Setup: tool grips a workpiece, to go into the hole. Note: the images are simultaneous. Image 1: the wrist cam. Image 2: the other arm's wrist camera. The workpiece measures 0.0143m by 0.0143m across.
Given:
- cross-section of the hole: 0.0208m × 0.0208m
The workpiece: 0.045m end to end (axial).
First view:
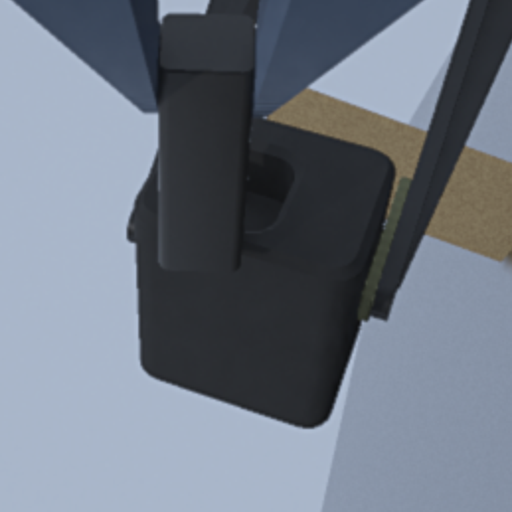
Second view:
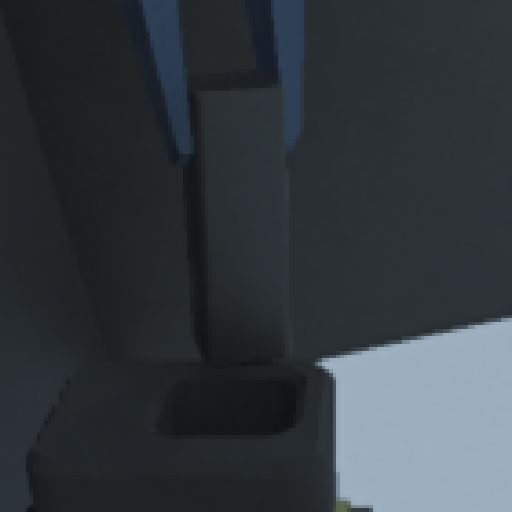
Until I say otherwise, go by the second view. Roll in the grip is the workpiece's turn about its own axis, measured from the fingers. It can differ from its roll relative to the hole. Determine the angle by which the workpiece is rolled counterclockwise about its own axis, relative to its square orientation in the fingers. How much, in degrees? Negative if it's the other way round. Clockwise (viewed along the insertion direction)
0
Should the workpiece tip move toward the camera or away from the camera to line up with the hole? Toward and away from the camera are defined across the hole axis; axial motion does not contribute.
toward
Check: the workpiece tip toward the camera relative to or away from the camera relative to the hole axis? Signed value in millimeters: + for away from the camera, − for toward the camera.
+17.5
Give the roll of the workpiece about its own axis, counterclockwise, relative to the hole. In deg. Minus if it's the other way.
+20
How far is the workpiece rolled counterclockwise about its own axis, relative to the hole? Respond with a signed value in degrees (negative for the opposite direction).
+20
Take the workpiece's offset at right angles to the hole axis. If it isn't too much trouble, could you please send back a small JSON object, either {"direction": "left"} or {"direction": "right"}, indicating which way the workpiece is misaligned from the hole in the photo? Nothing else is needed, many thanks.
{"direction": "right"}
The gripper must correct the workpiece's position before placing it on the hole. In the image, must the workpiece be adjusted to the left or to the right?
To the left
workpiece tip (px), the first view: (200, 241)
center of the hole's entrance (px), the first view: (234, 179)
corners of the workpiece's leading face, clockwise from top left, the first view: (163, 211), (240, 213), (240, 274), (158, 271)
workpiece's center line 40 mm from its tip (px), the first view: (206, 66)
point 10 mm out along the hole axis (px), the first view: (236, 141)
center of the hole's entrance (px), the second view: (227, 399)
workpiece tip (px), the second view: (240, 345)
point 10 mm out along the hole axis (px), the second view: (223, 339)
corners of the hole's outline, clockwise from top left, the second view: (172, 369), (300, 369), (290, 432), (148, 432)
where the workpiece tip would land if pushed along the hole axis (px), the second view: (241, 349)
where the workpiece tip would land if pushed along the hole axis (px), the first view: (200, 244)
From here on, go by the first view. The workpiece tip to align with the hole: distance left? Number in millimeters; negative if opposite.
-5.6
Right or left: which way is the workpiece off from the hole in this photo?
It's off to the left.
